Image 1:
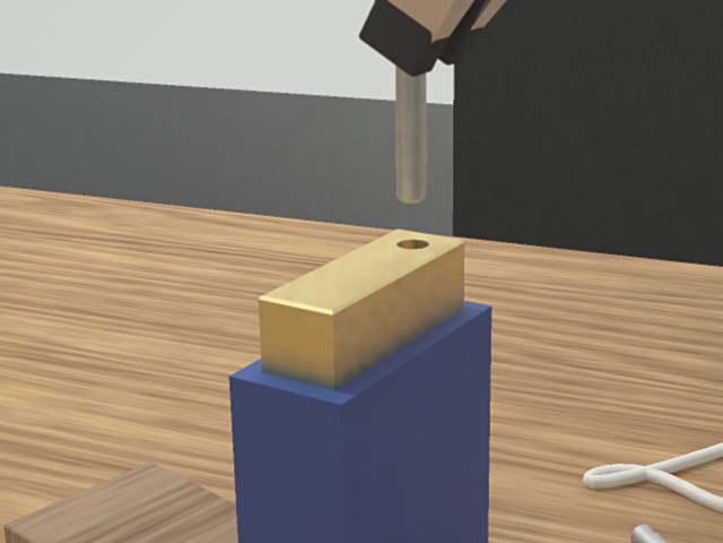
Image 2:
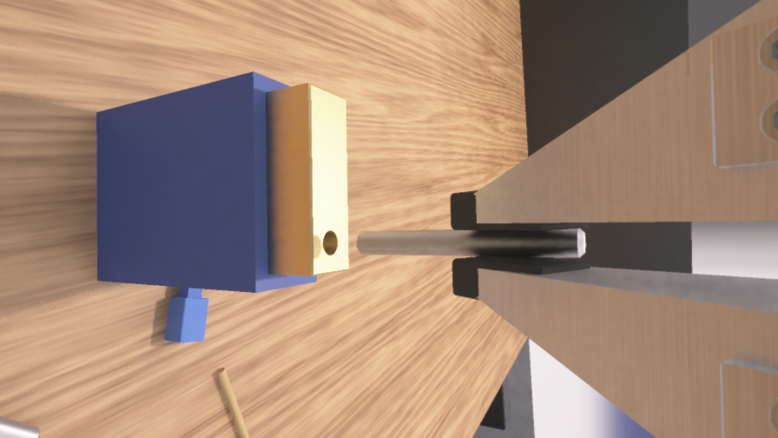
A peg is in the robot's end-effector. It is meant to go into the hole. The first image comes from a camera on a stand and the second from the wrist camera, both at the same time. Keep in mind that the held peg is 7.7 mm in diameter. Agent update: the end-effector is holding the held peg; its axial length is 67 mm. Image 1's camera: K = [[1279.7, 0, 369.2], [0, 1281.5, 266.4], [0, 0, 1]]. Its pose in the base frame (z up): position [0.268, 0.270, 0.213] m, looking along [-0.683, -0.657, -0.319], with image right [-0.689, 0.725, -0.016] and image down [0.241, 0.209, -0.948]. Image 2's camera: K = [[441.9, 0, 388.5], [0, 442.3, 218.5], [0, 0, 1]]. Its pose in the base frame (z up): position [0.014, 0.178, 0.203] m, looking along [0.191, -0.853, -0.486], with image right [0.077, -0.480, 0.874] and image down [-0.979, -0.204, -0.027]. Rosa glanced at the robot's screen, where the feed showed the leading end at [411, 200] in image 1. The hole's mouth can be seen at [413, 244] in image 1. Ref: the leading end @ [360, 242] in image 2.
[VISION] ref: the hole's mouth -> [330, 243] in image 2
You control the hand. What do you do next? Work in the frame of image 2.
It's lined up and straight, so push it straight in.

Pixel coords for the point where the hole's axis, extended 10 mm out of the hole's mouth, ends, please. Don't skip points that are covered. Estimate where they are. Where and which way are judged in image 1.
[412, 207]

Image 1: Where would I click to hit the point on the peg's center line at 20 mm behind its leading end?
[411, 123]

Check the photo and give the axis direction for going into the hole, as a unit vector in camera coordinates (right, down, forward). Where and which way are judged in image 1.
[0.02, 0.95, 0.32]

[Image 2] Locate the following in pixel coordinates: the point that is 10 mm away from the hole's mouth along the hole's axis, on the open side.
[355, 243]

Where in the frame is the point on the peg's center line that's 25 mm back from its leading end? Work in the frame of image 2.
[431, 242]

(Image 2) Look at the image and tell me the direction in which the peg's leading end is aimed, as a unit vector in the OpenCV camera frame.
[-0.87, 0.03, 0.49]

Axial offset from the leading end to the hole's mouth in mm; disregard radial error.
11.7 mm

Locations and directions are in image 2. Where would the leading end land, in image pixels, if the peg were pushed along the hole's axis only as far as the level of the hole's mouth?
[331, 242]

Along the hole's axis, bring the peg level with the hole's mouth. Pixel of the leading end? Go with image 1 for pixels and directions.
[411, 244]

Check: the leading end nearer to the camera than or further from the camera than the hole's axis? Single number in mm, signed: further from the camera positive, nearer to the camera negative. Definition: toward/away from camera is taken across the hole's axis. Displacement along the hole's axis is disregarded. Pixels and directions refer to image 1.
+0.2

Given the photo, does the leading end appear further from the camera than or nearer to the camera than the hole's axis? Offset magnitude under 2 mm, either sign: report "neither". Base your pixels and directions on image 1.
neither
